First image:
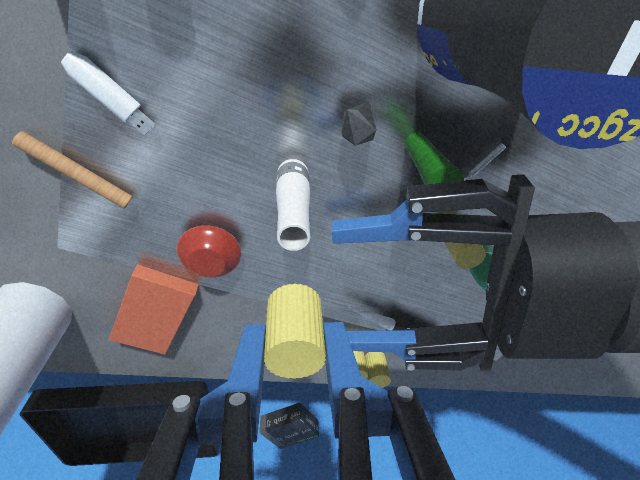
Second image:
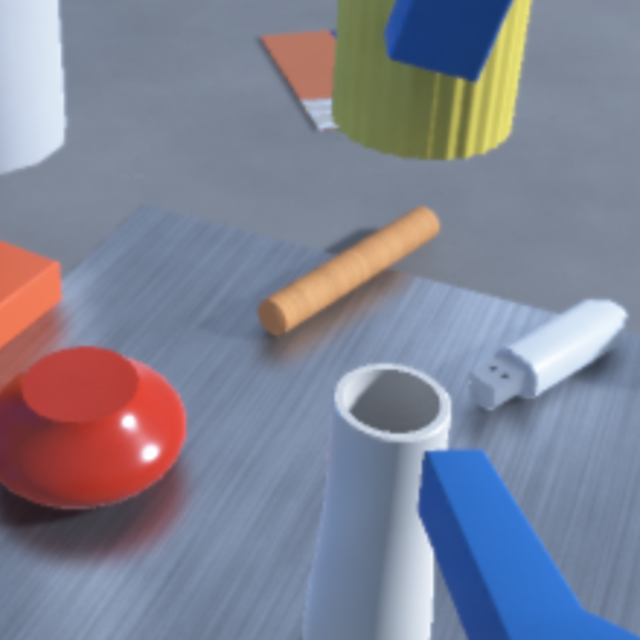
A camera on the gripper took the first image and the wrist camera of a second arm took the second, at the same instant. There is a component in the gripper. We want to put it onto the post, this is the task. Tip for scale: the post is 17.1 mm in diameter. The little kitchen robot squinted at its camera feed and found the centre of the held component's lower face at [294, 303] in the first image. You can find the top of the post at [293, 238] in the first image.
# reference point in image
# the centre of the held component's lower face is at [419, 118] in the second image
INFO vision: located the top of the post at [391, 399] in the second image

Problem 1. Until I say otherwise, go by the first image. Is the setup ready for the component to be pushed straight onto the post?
Yes. It's lined up and straight, so guide it straight on.
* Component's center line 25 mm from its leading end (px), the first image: [294, 353]
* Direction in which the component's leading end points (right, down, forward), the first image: [-0.06, -0.59, 0.80]
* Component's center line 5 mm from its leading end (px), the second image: [423, 81]
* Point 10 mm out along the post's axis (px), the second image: [397, 345]
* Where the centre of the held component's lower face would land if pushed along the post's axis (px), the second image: [388, 399]
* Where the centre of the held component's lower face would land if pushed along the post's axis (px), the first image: [293, 238]
